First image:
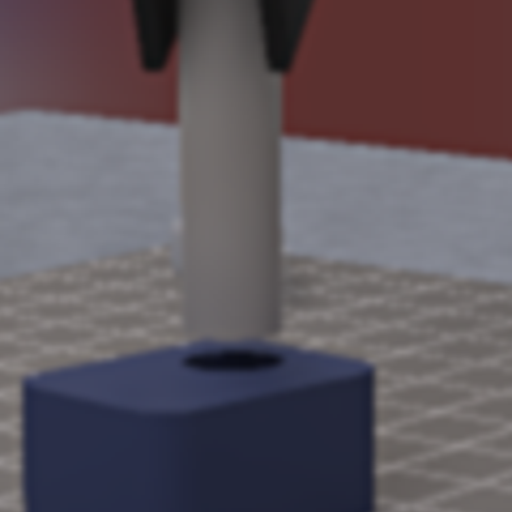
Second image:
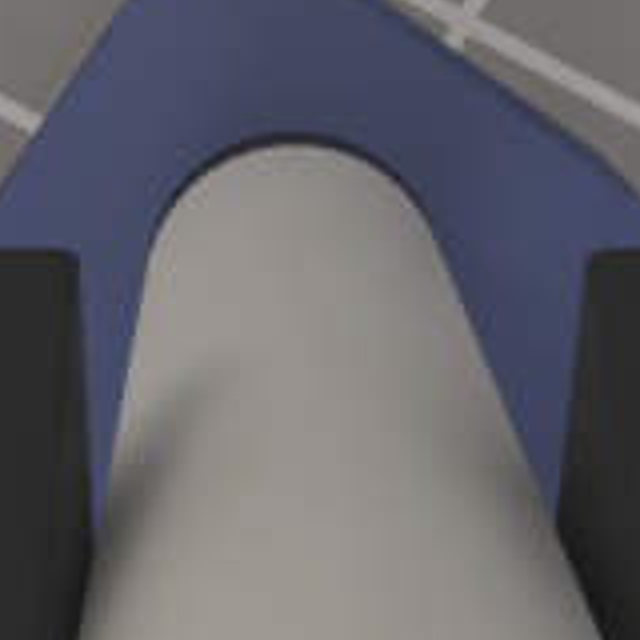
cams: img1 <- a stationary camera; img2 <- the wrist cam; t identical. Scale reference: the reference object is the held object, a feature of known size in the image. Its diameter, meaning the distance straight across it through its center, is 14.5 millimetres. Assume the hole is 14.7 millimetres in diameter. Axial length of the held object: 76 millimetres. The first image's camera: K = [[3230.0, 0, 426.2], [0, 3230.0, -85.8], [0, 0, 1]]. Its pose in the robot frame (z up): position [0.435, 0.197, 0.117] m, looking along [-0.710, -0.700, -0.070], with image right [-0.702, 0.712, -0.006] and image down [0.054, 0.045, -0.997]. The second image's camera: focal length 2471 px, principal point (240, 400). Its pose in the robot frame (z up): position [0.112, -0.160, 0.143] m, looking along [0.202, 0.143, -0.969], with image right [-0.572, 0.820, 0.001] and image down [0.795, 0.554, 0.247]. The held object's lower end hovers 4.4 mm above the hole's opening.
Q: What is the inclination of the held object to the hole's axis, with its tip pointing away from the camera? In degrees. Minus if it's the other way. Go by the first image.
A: 0
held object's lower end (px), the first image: (232, 330)
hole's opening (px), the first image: (233, 360)
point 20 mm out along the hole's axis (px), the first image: (231, 222)
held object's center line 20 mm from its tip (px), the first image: (231, 191)
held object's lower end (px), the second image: (294, 293)
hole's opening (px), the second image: (293, 276)
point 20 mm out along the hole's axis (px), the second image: (303, 370)
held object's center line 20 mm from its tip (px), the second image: (305, 394)
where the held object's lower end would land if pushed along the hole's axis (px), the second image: (292, 275)
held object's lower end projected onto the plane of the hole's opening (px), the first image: (233, 360)
